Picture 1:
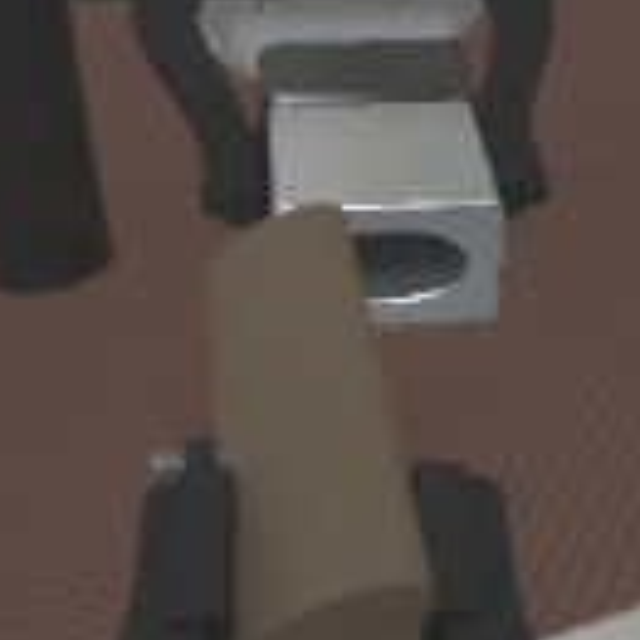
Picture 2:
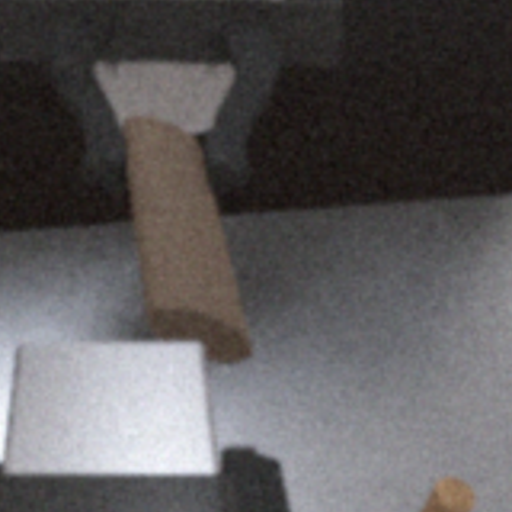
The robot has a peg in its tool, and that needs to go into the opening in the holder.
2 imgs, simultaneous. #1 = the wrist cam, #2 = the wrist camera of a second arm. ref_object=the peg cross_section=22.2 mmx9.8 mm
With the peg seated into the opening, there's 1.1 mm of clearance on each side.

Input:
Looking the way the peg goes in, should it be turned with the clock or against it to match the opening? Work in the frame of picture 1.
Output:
With it

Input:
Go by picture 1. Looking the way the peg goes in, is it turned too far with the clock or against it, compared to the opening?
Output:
Against it

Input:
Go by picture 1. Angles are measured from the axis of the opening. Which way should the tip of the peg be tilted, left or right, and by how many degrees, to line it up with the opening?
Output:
Right, 3 degrees

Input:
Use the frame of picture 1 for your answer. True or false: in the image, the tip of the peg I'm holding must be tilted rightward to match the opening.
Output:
True

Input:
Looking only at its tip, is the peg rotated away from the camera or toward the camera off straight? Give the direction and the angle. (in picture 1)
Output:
Away from the camera, 2°

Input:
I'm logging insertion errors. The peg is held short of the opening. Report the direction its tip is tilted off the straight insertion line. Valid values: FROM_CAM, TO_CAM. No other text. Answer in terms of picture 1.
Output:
FROM_CAM

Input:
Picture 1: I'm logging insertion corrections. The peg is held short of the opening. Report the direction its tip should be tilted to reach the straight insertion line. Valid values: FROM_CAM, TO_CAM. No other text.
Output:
TO_CAM

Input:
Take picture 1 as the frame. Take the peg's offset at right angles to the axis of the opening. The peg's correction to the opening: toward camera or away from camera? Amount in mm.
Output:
Away from camera, 9 mm.

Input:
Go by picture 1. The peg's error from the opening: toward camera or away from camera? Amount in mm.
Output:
Toward camera, 9 mm.

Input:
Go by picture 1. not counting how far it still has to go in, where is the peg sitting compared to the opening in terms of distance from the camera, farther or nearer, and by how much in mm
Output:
nearer, 9 mm

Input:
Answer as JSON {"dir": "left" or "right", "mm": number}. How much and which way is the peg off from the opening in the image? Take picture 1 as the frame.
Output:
{"dir": "left", "mm": 16}

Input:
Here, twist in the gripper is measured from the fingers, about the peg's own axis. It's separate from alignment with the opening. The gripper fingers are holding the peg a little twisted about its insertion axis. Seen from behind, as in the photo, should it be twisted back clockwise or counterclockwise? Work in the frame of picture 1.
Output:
Clockwise

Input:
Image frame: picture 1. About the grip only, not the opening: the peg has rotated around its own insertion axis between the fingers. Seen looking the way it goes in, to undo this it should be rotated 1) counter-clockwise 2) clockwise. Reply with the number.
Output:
2

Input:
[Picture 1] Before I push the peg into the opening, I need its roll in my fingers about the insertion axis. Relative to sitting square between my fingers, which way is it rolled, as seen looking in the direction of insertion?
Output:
Counterclockwise
